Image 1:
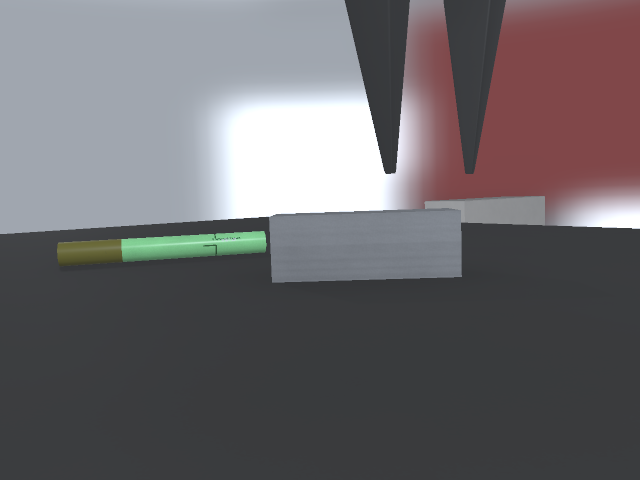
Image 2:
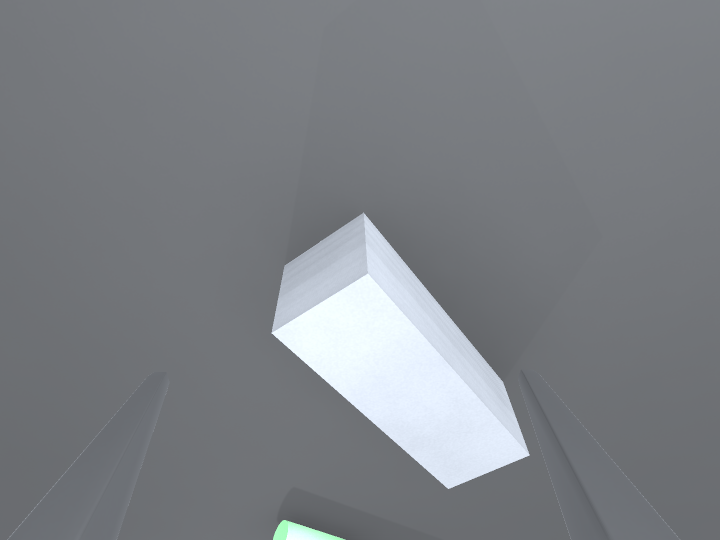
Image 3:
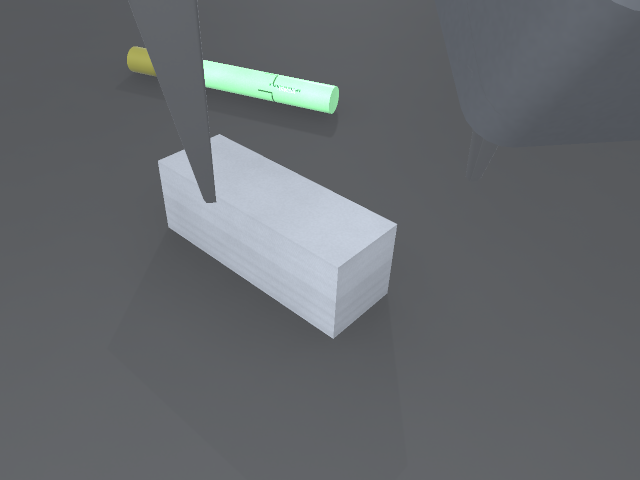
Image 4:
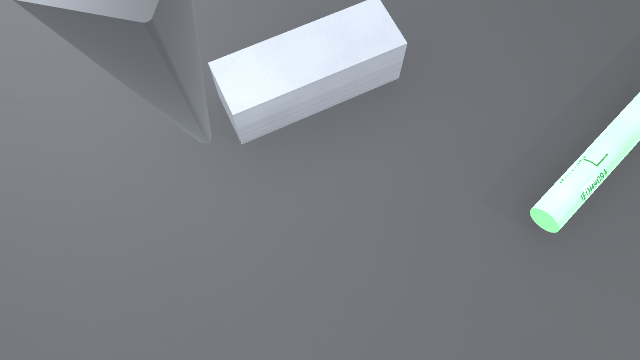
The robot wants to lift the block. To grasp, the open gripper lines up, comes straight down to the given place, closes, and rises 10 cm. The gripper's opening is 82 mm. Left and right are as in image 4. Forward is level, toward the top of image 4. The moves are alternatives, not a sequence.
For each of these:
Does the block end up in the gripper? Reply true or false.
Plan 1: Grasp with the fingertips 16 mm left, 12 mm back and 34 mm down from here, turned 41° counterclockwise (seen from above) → false
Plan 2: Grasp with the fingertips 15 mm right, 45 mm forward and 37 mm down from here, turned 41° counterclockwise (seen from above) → false
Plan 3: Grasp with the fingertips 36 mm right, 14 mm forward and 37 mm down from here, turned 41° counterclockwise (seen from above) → true
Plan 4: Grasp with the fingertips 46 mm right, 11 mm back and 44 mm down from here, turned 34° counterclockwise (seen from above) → false
